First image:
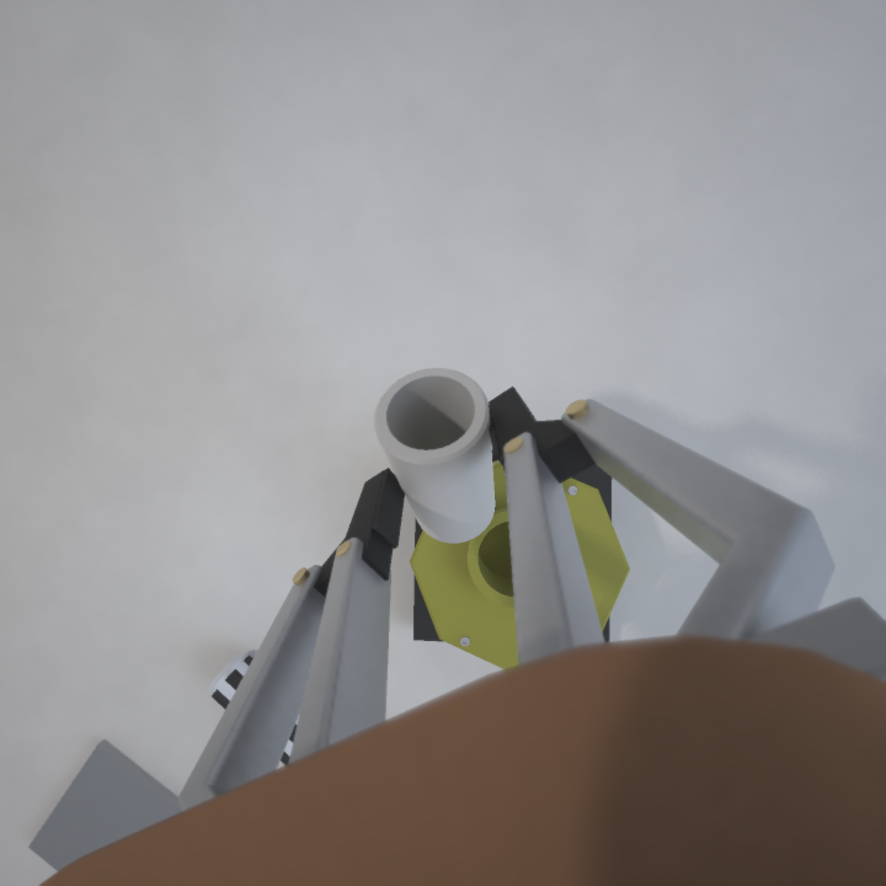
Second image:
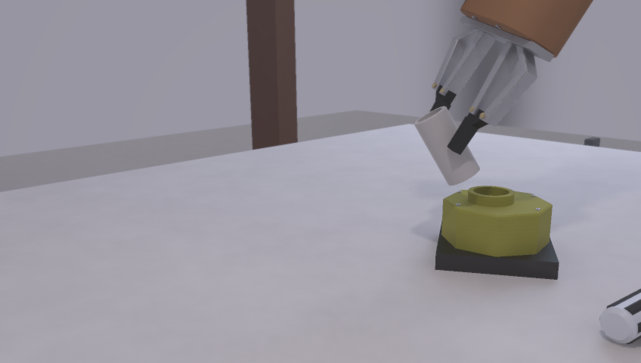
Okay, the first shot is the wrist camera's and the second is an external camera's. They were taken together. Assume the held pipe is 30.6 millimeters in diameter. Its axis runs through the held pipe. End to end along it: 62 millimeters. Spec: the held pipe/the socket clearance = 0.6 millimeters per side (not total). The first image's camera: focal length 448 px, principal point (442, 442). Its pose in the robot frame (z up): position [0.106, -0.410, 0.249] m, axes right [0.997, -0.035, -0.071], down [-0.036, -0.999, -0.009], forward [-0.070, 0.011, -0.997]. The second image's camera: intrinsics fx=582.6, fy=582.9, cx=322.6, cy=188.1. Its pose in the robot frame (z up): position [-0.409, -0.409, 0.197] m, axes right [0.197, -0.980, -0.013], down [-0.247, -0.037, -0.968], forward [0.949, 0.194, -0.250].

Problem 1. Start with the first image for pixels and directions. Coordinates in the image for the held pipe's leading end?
(454, 504)

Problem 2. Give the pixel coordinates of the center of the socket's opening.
(516, 558)

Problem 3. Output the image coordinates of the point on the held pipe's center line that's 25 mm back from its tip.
(446, 474)

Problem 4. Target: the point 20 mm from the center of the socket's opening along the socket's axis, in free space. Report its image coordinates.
(521, 572)

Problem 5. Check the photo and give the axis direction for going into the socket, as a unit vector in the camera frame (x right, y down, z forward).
[0.07, 0.01, 1.00]

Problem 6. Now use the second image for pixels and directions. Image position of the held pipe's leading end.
(463, 176)

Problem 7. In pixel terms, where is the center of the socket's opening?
(491, 191)

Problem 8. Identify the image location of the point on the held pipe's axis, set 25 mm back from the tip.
(450, 151)

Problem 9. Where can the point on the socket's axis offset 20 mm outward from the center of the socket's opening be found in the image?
(492, 169)

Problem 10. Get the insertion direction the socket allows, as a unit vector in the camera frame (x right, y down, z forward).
[0.01, 0.97, 0.25]

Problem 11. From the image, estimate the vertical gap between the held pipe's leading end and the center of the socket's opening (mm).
18.6

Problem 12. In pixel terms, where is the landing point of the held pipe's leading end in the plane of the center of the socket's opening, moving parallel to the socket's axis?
(462, 196)

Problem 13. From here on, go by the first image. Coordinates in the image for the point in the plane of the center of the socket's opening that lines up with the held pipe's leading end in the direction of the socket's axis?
(456, 498)

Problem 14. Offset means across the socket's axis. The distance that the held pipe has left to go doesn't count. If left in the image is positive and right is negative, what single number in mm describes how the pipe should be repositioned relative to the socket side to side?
-24.8 mm

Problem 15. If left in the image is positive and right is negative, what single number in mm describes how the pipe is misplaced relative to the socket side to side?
+24.8 mm

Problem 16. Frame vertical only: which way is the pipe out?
Toward the top

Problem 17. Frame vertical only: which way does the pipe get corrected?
Toward the bottom

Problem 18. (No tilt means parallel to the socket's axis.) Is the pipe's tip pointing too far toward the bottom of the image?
Yes

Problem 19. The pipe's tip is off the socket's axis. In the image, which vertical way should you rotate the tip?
Up

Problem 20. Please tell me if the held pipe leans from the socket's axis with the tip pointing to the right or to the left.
right

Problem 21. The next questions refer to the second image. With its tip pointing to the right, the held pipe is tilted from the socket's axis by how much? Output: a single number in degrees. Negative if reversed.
30

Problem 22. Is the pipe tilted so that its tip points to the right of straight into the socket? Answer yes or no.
yes
